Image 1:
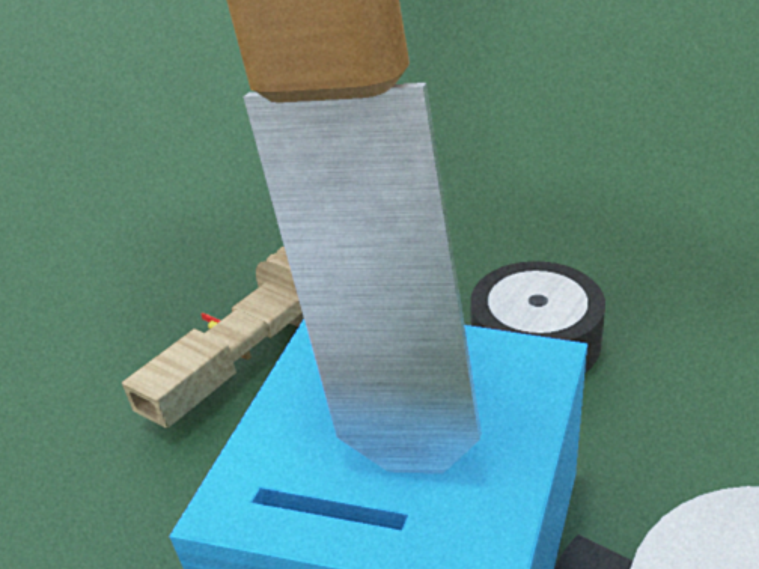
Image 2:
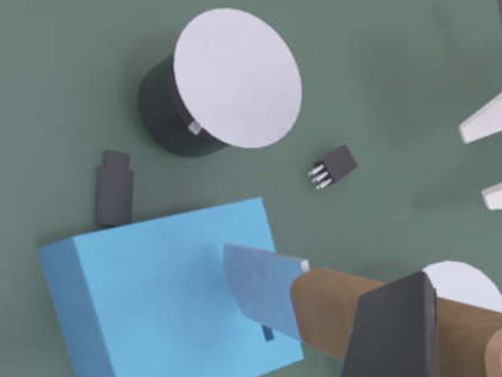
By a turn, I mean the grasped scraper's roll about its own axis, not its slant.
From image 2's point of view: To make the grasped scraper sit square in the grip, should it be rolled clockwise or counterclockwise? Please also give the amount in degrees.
counterclockwise, 18°
